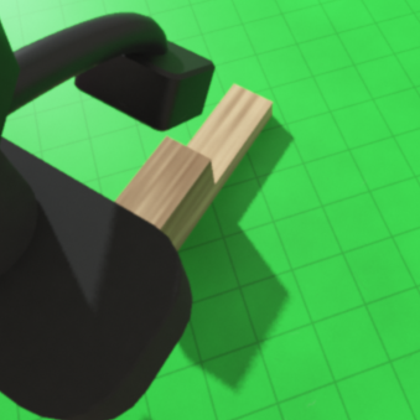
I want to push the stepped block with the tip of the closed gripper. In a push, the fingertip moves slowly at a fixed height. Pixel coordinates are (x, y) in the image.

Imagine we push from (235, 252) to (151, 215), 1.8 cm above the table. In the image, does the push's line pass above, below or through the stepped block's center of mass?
Below it

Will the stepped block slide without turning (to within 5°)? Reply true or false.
false
